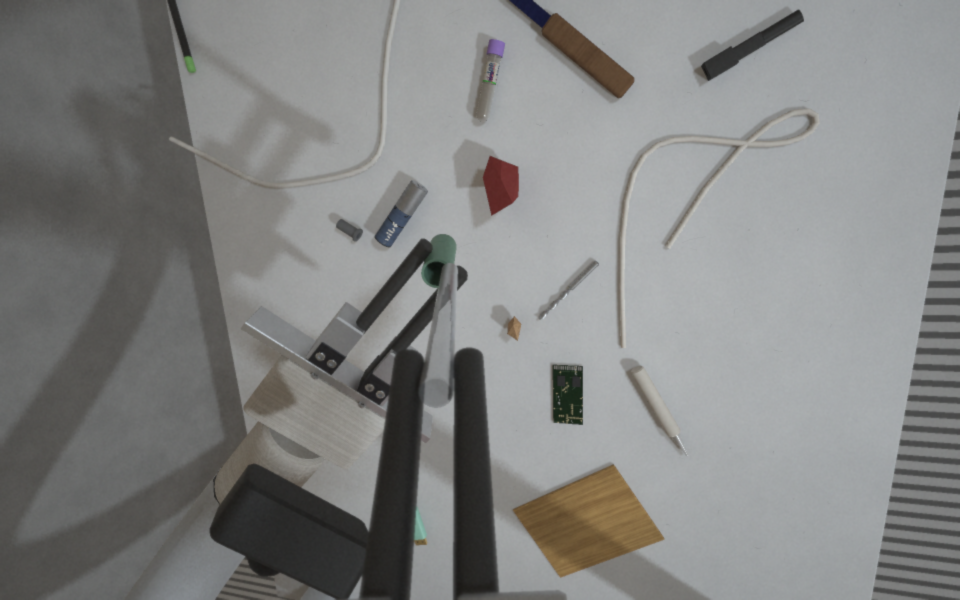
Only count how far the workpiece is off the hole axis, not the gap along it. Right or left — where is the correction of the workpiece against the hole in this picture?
Left

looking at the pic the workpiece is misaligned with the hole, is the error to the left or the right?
to the right

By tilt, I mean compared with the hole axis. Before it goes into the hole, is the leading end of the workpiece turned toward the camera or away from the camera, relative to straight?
away

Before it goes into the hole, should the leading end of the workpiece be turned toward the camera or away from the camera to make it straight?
toward

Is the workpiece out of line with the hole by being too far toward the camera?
Yes

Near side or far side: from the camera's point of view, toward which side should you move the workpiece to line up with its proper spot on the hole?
Far side
